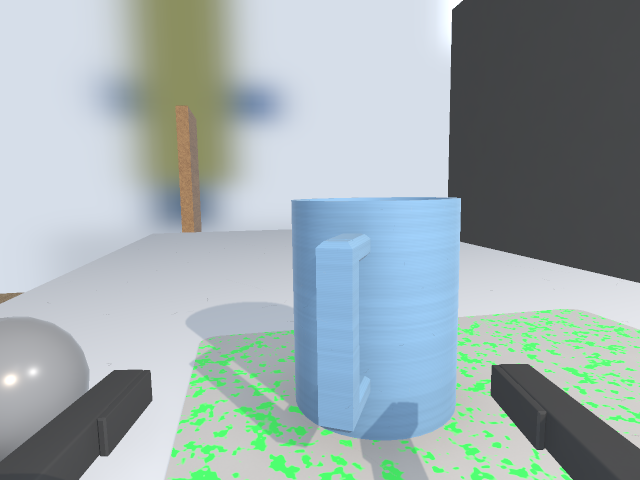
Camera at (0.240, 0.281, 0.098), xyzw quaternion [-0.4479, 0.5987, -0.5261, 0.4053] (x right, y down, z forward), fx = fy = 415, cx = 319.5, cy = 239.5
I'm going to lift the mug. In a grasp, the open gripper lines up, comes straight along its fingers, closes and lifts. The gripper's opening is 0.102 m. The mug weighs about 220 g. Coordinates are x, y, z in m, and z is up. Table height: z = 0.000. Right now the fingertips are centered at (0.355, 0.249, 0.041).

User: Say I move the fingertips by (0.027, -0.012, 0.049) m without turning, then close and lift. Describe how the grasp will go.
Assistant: The fingers miss it, and close on air.
